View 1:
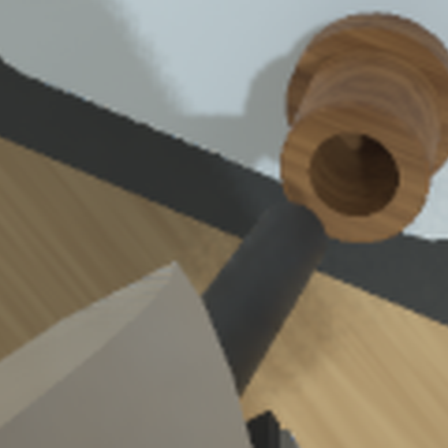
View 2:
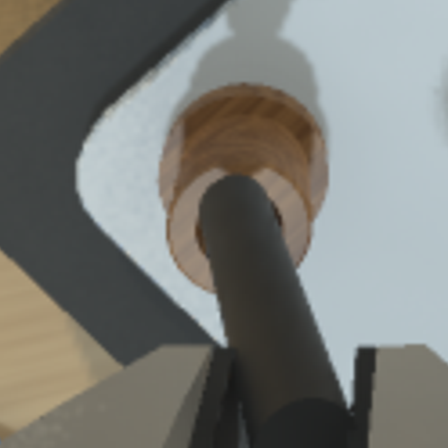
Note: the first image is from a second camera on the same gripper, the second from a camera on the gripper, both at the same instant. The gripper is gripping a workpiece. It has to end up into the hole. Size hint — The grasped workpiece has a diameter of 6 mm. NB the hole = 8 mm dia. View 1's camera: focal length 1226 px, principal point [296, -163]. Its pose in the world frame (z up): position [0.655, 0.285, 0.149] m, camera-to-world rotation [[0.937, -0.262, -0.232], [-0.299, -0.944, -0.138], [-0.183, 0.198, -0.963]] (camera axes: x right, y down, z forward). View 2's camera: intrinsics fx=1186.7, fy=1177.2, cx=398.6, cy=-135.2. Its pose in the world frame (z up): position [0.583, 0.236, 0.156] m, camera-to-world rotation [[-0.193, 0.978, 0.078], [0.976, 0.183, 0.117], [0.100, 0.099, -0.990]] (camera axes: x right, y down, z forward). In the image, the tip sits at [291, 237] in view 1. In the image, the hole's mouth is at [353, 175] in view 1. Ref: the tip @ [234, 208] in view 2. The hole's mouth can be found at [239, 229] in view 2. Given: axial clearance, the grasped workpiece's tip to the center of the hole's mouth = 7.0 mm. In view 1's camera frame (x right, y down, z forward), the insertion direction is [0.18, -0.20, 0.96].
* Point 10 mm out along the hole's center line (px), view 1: [336, 233]
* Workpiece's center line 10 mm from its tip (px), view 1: [257, 288]
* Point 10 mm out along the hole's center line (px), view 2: [235, 278]
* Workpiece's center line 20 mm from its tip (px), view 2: [266, 316]
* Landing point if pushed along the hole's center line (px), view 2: [237, 178]
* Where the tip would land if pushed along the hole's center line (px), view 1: [306, 197]

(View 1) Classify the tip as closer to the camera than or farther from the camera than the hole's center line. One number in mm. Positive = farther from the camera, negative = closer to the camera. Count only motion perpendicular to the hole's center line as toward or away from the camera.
4

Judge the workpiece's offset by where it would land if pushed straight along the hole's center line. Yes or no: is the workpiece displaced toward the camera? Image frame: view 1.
No

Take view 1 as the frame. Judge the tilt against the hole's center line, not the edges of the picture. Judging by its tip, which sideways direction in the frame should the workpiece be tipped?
Left

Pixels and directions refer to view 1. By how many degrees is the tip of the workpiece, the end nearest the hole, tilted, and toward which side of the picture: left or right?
6.2° to the right

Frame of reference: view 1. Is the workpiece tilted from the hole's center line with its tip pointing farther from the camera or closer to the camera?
Farther

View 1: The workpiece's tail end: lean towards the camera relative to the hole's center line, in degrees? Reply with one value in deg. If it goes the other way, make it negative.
5.9

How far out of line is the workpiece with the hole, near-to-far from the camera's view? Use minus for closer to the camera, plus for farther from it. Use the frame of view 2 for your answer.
-5 mm
